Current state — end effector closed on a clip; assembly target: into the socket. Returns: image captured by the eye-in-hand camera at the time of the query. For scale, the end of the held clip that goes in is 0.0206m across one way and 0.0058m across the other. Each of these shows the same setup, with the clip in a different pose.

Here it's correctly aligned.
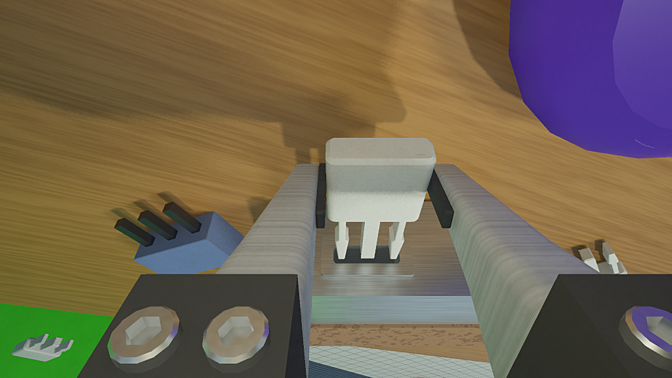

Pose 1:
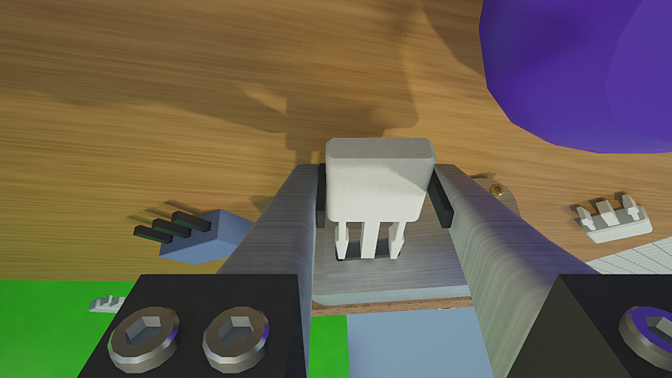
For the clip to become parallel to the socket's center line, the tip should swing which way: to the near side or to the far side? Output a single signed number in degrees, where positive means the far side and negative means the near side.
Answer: +14
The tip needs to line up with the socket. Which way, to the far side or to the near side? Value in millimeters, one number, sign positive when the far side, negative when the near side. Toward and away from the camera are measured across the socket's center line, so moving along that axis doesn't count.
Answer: +1.8
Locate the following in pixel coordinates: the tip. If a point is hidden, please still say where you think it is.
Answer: (366, 250)
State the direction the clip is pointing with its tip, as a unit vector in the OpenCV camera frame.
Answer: [0.00, 0.65, 0.76]
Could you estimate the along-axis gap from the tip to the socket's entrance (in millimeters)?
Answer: 4.3 mm

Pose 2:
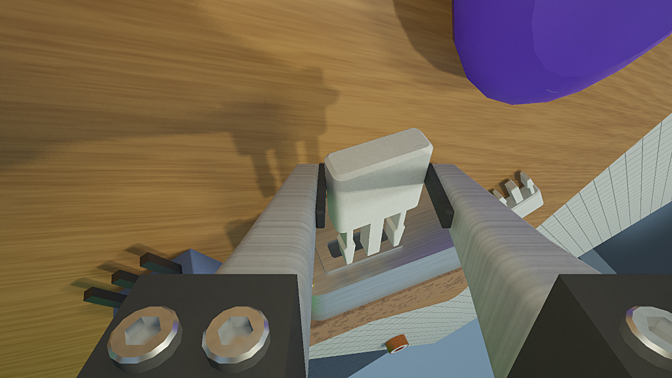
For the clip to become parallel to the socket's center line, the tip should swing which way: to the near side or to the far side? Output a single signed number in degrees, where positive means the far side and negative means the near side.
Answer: -1
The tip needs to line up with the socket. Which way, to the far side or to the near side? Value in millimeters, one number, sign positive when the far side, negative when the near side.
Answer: +6.2
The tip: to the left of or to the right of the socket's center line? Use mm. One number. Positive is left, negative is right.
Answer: -4.2
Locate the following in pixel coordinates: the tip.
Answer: (369, 247)
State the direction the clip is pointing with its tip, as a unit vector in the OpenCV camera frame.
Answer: [0.03, 0.62, 0.79]
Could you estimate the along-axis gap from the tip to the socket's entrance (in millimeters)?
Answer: 7.7 mm

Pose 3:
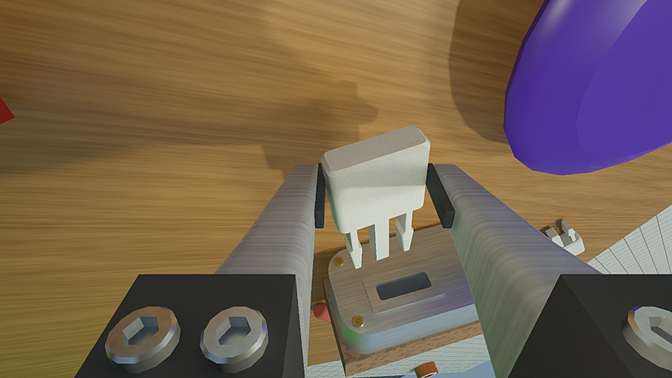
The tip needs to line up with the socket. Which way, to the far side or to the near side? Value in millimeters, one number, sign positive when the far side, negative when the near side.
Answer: +5.9
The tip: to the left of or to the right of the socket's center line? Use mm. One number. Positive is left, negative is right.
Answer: +10.7
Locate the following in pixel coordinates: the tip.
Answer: (379, 251)
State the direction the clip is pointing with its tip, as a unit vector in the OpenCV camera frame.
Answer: [0.11, 0.66, 0.75]
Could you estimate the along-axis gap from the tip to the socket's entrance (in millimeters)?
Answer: 30.6 mm

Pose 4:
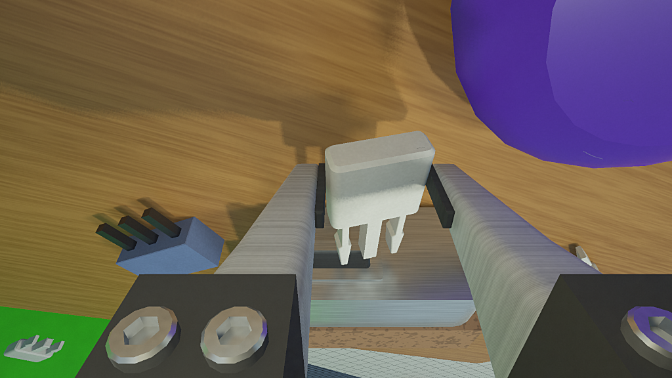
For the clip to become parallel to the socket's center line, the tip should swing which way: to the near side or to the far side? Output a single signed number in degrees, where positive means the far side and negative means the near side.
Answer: 0
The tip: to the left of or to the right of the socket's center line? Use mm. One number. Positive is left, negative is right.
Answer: -9.3
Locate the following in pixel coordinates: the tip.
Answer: (366, 250)
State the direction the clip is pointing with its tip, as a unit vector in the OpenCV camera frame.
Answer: [0.00, 0.65, 0.76]
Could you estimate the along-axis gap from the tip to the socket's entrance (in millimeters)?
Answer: 6.2 mm

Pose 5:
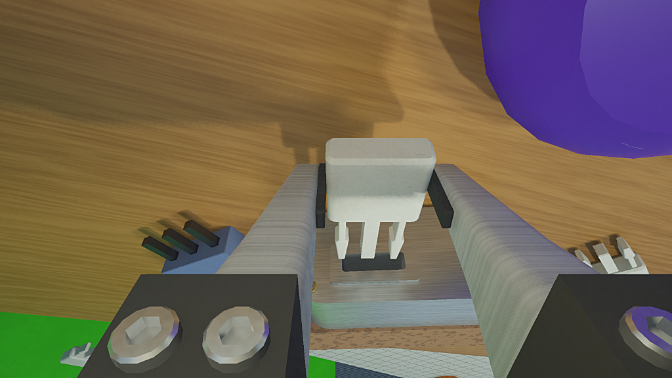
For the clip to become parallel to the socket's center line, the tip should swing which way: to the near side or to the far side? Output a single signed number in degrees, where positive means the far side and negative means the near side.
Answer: 0
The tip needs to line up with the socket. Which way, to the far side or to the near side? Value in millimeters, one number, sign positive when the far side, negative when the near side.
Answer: +0.9
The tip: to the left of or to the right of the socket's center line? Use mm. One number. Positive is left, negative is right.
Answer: +2.0
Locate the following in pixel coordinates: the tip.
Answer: (366, 250)
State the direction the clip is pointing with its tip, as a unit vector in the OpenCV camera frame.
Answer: [0.00, 0.65, 0.76]
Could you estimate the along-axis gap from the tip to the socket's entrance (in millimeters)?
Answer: 8.8 mm

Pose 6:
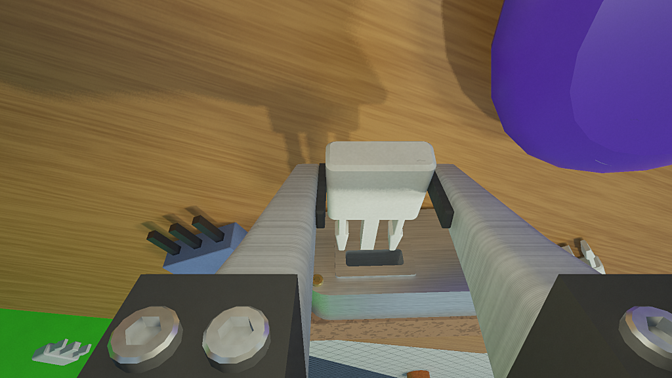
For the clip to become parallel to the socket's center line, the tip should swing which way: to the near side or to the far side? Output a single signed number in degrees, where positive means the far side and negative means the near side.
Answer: -6
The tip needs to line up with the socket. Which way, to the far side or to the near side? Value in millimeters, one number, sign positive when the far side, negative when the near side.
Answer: +4.8
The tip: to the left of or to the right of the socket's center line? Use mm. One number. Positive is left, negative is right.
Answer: +3.5
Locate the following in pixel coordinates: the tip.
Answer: (366, 242)
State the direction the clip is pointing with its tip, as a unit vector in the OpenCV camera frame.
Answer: [0.00, 0.57, 0.82]
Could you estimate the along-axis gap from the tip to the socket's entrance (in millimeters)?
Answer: 17.5 mm
